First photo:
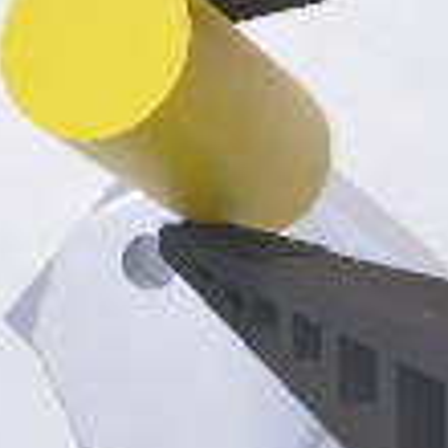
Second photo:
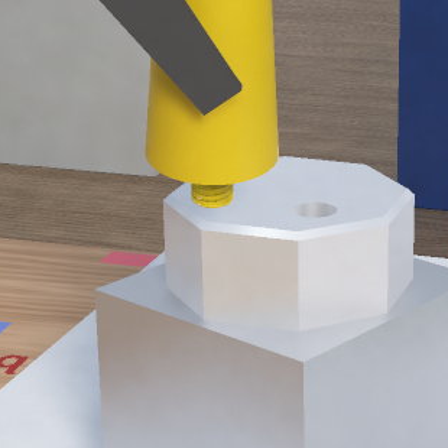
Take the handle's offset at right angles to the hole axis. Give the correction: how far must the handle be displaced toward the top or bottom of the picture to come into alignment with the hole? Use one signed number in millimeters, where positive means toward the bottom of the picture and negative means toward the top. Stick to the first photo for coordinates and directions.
+20.2 mm
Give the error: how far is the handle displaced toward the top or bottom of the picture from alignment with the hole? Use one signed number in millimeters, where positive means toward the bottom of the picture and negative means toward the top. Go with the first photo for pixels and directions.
-20.2 mm
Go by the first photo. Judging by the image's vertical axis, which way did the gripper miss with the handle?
Up
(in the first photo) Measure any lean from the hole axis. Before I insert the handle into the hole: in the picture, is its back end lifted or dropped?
Lifted
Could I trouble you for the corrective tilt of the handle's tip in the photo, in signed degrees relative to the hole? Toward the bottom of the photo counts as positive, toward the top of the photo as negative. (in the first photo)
-12°
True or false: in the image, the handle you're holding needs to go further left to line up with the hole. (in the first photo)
True
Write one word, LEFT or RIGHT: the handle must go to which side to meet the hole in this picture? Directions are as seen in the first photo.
LEFT
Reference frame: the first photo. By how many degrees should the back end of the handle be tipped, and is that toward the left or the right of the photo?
3°, toward the right.
